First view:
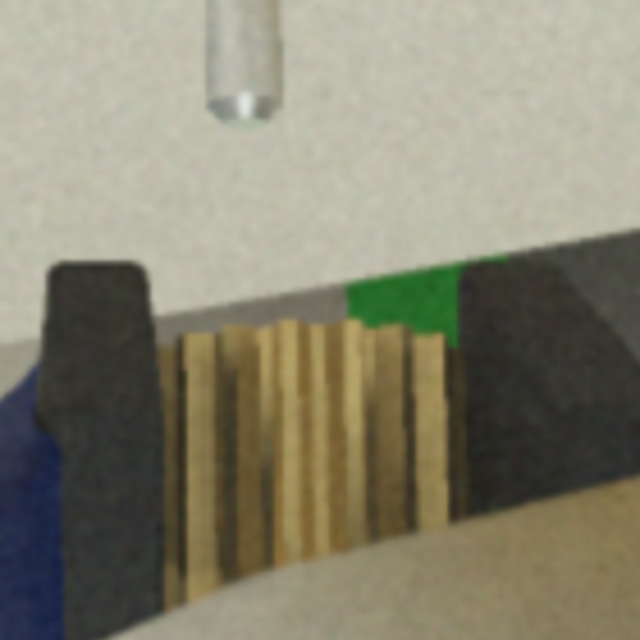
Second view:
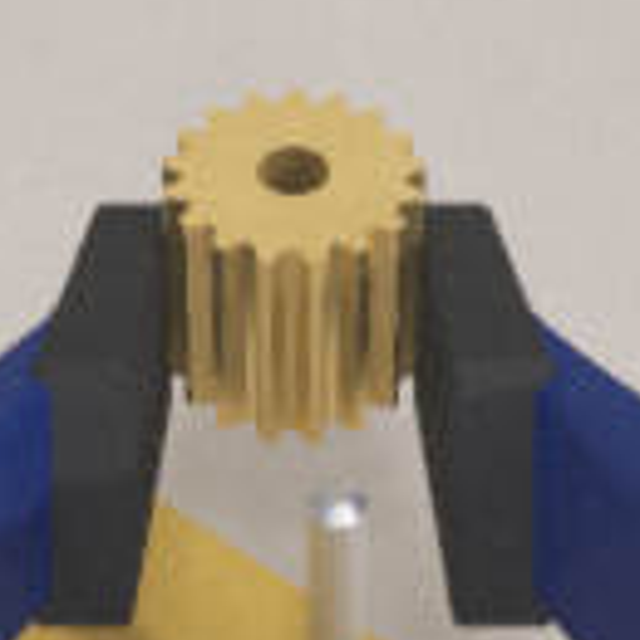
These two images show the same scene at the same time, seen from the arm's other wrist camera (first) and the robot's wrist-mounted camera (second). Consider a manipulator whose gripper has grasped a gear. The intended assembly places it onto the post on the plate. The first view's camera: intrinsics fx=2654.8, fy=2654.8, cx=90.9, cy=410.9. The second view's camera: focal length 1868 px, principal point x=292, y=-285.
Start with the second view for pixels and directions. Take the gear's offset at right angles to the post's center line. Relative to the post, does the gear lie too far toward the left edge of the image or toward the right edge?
It lies too far toward the left edge.

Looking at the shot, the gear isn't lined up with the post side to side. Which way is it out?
Left

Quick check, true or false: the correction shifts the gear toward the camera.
True

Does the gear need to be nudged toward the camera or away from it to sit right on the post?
Toward it
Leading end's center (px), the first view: x=304, y=358
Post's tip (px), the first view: x=245, y=123
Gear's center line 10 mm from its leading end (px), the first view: x=306, y=501
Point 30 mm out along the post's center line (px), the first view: x=250, y=550
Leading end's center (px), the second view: x=293, y=346
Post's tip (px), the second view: x=337, y=493
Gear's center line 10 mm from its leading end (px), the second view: x=293, y=260
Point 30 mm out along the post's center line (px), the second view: x=340, y=242
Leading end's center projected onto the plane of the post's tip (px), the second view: x=293, y=477
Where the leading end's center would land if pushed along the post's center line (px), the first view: x=300, y=132
